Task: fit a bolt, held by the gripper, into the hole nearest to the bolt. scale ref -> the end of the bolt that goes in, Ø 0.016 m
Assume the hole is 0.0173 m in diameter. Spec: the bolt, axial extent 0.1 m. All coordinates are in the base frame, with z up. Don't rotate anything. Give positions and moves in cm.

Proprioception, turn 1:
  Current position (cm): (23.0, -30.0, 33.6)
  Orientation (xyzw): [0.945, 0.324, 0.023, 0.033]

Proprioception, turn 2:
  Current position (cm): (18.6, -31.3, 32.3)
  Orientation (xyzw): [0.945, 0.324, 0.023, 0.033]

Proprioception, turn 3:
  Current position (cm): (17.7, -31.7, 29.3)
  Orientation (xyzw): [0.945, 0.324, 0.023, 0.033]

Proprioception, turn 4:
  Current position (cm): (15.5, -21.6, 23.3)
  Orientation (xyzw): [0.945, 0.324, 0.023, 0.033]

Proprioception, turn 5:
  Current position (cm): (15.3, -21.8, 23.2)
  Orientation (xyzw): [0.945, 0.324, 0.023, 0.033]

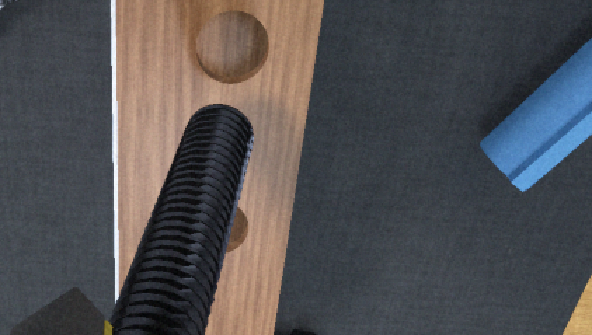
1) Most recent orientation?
[0.945, 0.324, 0.023, 0.033]
